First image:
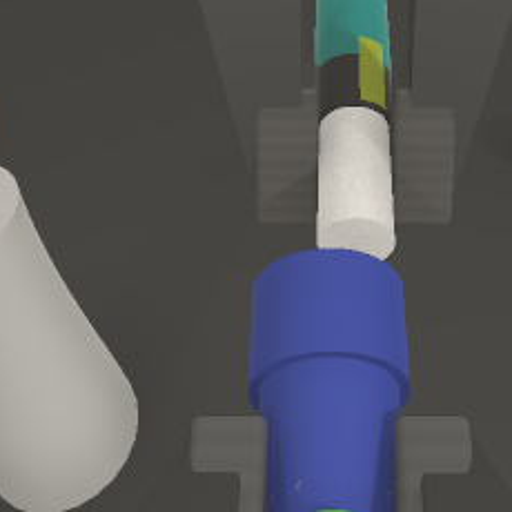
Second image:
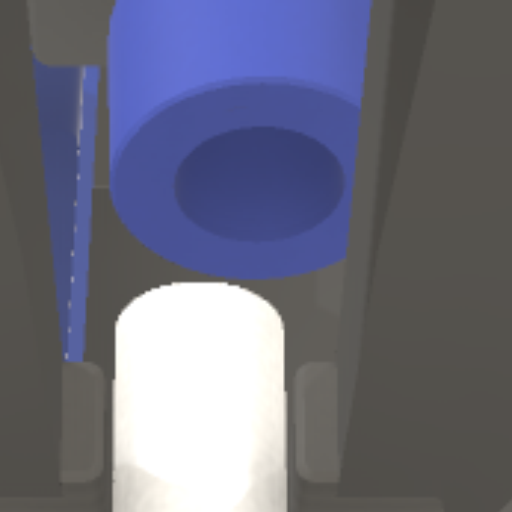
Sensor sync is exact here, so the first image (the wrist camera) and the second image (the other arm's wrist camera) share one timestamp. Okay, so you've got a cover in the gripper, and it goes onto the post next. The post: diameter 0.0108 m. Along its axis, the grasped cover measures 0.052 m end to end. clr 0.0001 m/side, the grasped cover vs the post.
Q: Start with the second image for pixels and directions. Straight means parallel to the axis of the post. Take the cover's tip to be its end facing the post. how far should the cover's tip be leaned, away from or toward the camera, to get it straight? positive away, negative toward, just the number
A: +3°
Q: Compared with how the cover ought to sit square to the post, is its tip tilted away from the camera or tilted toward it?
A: Toward it
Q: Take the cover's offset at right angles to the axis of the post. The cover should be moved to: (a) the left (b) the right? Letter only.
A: a
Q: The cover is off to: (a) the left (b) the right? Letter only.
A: b
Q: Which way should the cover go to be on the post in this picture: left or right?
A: left
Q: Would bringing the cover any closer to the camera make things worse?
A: Yes
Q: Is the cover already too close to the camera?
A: Yes
